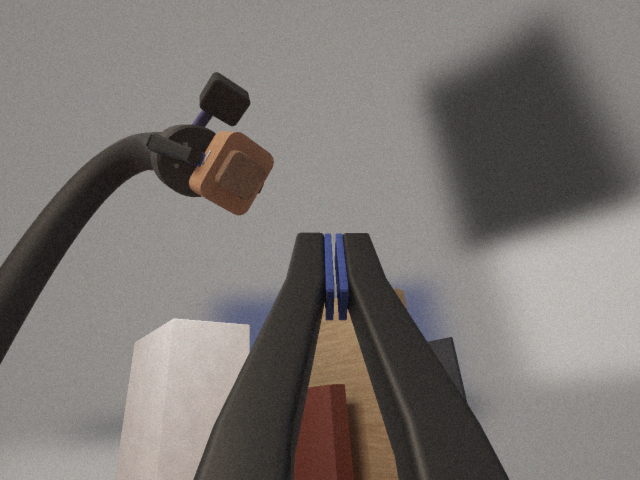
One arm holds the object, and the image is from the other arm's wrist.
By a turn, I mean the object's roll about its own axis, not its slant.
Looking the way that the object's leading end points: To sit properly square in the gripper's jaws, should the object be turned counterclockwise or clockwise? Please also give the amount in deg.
clockwise, 7°
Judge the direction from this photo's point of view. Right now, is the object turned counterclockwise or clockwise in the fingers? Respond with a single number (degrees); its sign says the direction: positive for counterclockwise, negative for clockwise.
-7
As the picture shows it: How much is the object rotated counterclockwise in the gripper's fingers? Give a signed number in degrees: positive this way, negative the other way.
-7
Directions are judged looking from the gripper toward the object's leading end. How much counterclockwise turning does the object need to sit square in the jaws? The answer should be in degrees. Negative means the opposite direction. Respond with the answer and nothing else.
-7
